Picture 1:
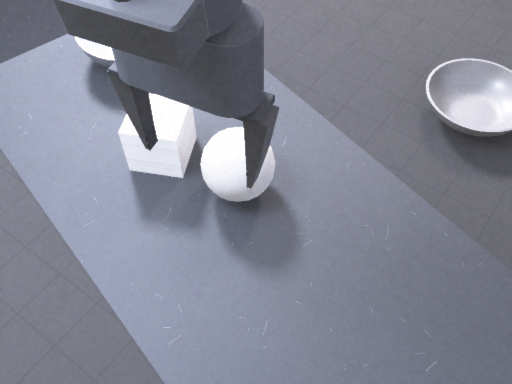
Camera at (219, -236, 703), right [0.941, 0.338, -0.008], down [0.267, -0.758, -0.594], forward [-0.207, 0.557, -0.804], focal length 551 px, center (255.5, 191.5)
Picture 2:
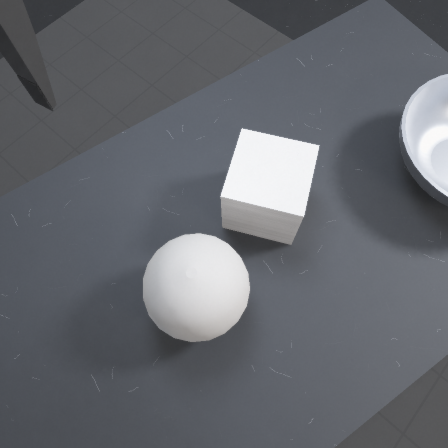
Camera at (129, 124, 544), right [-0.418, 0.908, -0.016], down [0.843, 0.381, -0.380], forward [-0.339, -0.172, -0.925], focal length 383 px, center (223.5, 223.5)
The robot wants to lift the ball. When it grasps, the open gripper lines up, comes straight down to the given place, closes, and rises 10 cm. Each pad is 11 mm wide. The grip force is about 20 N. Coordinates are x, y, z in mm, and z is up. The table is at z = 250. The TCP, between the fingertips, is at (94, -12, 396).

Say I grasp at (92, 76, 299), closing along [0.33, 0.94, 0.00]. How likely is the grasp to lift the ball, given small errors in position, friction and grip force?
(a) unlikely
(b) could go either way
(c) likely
b
